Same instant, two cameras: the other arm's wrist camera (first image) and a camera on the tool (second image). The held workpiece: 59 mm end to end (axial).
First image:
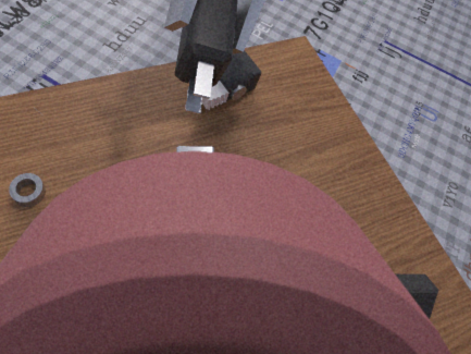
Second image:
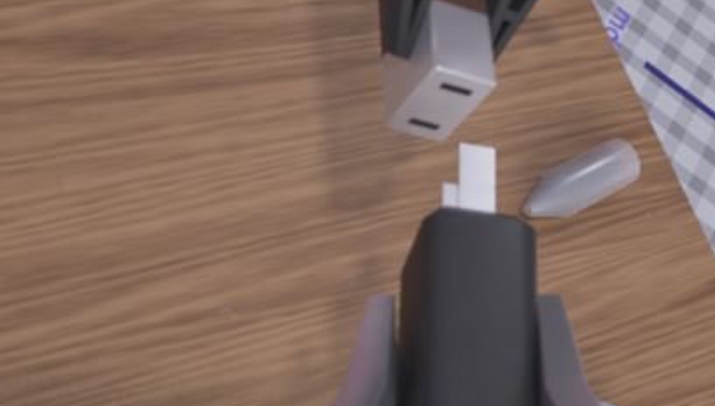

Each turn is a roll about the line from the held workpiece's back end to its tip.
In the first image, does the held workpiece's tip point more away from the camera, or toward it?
Toward

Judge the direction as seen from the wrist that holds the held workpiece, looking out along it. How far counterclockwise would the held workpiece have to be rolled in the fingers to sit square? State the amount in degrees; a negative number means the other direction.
14
